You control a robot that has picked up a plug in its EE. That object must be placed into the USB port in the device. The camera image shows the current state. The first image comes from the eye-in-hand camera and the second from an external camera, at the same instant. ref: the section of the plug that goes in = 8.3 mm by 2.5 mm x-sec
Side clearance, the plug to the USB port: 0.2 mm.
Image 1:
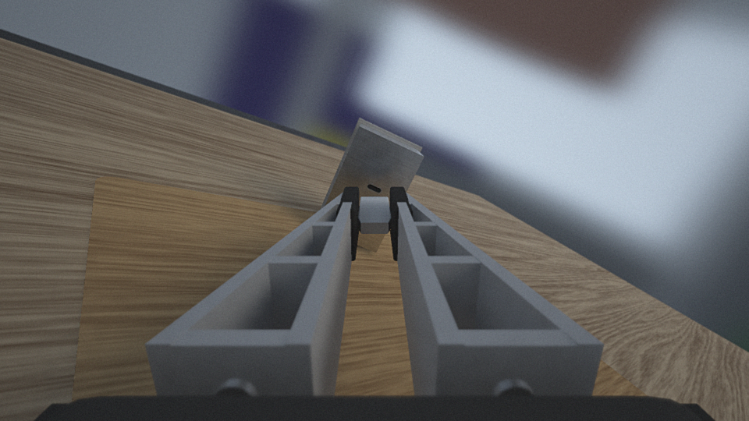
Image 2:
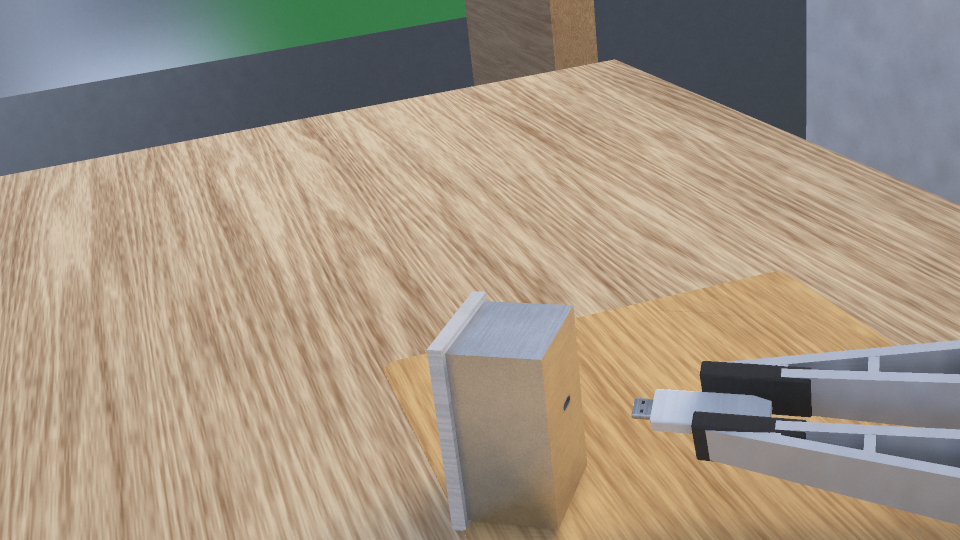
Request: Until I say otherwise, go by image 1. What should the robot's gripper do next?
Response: Twist the plug 25° clockwise, as seen from its rear end. Then push it straight in.
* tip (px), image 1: [374, 198]
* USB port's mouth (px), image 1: [374, 188]
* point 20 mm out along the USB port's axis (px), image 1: [374, 196]
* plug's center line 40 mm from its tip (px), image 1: [374, 223]
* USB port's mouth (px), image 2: [566, 403]
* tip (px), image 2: [633, 408]
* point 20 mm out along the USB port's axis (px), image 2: [622, 407]
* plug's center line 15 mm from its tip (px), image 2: [676, 411]
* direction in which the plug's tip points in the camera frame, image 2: [-0.94, -0.03, 0.34]
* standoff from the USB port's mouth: 24.0 mm
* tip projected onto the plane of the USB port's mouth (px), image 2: [566, 403]
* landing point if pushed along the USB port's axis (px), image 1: [374, 188]
